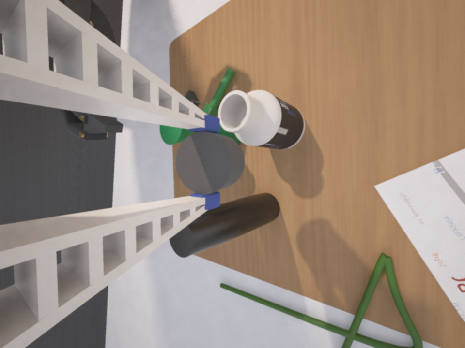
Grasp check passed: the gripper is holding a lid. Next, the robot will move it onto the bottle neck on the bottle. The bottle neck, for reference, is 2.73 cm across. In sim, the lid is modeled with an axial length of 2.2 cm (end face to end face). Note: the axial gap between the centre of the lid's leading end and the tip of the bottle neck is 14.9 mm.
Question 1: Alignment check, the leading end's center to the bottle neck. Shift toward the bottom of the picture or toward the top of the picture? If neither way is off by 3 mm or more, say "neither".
up

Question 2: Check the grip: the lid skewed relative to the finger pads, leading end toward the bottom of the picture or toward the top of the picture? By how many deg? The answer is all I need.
2° up

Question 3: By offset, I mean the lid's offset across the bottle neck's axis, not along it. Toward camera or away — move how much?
8.6 mm away from the camera.

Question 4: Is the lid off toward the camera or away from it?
toward

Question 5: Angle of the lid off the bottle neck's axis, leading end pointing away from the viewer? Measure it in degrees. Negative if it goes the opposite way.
18

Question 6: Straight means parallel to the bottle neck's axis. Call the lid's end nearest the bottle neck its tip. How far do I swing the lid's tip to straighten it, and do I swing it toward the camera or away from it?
18°, toward the camera

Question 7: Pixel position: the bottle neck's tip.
(233,111)

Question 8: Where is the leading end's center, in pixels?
(219,161)

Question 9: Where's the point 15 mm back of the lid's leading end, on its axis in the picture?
(208,162)

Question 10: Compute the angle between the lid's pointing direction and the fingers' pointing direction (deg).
13

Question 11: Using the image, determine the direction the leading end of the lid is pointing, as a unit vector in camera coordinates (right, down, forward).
[0.35, -0.08, 0.93]

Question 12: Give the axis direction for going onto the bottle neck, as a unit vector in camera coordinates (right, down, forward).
[0.62, -0.03, 0.78]

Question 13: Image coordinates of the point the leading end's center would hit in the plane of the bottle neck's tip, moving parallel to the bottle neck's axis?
(235,161)

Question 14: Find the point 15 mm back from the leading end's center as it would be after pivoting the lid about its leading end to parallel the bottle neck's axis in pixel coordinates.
(201,161)

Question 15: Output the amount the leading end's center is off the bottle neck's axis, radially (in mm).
33.5
